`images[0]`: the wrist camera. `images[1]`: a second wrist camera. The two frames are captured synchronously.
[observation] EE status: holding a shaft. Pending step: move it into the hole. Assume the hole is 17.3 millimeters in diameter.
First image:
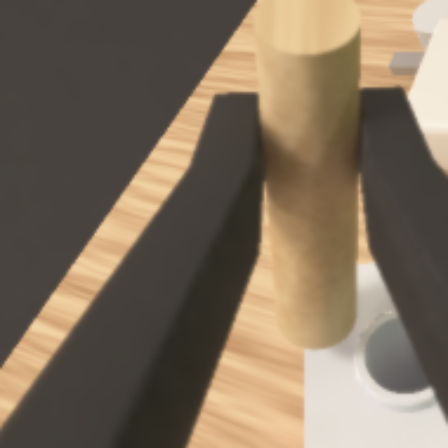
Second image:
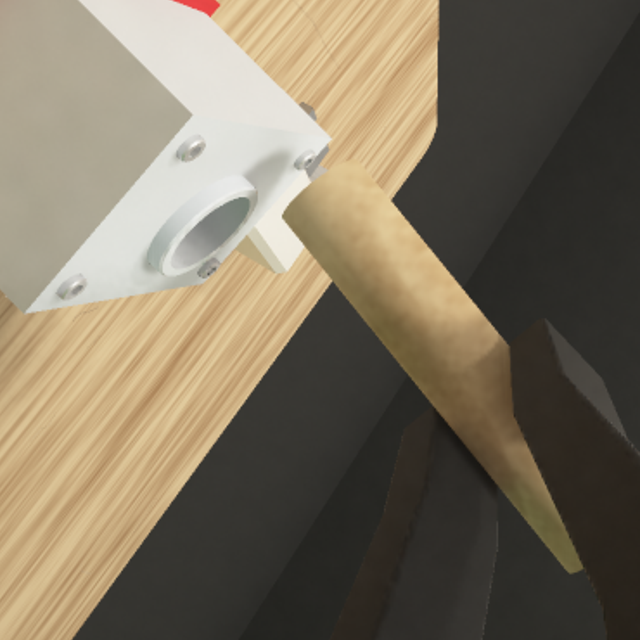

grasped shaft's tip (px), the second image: (320,189)
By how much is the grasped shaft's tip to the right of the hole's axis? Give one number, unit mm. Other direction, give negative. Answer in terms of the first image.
-16.5
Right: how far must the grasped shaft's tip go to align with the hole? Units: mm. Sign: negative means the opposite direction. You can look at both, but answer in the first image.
16.5
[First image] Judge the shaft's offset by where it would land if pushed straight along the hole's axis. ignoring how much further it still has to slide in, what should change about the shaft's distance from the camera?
make it closer
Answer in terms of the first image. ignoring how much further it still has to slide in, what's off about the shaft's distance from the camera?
it's too far
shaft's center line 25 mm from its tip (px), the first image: (313,236)
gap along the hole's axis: 7.3 mm
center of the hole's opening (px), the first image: (406,354)
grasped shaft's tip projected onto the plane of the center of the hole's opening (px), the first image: (320,332)
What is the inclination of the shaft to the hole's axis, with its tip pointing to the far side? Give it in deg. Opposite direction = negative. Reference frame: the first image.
0
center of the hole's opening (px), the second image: (211,233)
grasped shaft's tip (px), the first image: (316,313)
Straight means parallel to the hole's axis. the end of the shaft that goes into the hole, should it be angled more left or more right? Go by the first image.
right
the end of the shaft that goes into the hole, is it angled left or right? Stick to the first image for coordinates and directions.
left
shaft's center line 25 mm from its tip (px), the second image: (410,300)
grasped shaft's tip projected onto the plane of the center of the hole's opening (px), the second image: (292,161)
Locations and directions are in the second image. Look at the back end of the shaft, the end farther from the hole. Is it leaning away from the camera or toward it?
Away
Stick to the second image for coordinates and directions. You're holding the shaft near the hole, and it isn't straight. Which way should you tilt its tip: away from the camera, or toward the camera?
away
